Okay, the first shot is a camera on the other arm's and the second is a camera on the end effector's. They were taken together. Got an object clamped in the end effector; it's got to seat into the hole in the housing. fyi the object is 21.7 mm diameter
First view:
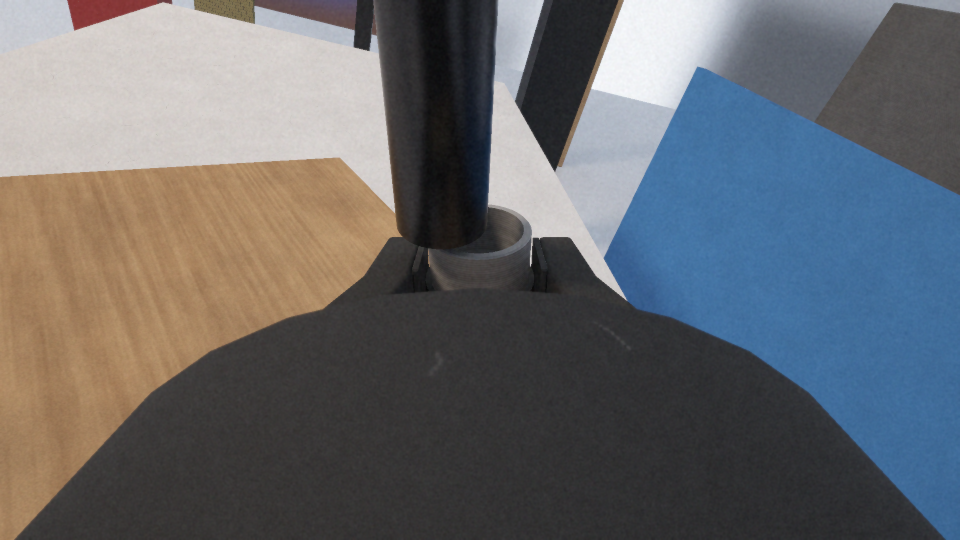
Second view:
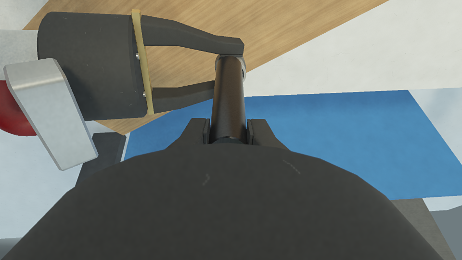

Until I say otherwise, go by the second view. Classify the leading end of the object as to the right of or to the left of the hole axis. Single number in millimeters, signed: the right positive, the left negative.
-1.1
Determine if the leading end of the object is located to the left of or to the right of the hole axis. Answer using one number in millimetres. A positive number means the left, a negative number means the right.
+1.1
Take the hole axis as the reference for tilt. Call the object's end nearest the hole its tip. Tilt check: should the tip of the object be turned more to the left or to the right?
left
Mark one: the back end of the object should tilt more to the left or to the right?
right
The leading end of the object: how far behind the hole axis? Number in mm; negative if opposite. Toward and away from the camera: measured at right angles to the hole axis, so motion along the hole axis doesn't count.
-9.5
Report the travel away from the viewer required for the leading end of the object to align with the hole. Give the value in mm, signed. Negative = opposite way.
+9.5
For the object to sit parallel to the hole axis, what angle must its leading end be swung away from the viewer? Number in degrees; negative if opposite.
+1
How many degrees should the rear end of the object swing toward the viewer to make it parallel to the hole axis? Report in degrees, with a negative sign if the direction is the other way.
+1
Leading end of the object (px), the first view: (442, 221)
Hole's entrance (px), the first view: (479, 228)
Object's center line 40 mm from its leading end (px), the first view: (437, 41)
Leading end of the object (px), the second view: (229, 67)
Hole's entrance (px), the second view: (231, 75)
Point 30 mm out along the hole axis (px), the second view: (234, 92)
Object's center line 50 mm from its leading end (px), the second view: (228, 101)
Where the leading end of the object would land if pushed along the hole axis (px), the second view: (228, 65)
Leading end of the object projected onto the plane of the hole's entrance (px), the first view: (443, 235)
